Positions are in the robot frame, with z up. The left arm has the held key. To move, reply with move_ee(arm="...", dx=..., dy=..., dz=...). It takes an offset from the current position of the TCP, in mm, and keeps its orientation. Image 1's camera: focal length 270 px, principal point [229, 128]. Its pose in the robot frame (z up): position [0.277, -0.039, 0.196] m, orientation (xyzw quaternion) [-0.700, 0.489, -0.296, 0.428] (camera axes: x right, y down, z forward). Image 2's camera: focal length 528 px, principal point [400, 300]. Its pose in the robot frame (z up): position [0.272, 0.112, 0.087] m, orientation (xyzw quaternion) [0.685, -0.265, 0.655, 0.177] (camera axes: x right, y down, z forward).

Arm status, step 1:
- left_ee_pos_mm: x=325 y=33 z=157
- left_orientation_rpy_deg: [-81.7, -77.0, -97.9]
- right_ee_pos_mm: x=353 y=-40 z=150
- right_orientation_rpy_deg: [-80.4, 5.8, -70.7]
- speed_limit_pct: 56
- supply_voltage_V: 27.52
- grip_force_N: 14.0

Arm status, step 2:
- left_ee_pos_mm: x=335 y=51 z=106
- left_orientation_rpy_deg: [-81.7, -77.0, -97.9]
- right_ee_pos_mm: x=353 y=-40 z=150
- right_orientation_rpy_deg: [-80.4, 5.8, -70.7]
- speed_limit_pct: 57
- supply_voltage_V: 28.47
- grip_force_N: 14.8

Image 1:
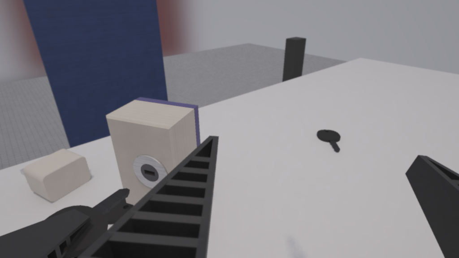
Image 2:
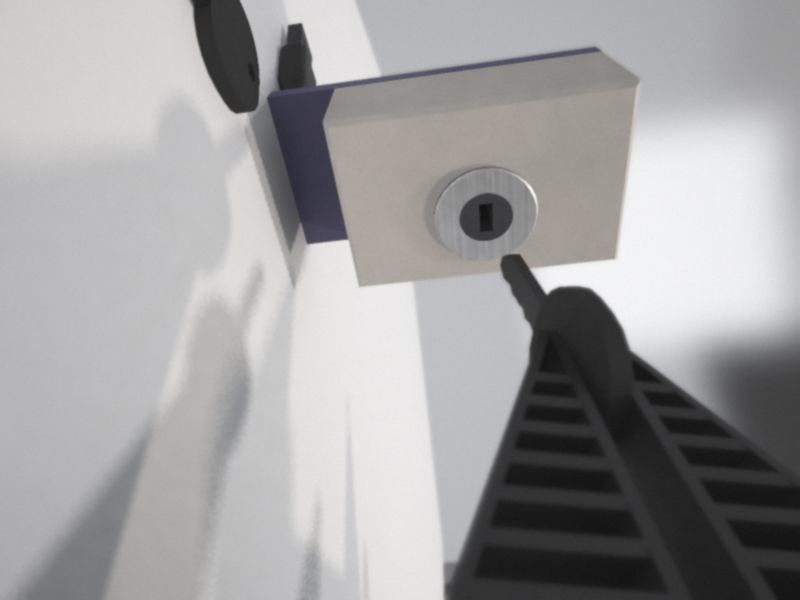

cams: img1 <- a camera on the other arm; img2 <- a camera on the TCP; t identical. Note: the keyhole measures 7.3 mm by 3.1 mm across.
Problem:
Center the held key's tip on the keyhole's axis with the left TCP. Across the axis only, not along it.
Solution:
move_ee(arm="left", dx=0, dy=0, dz=-2)
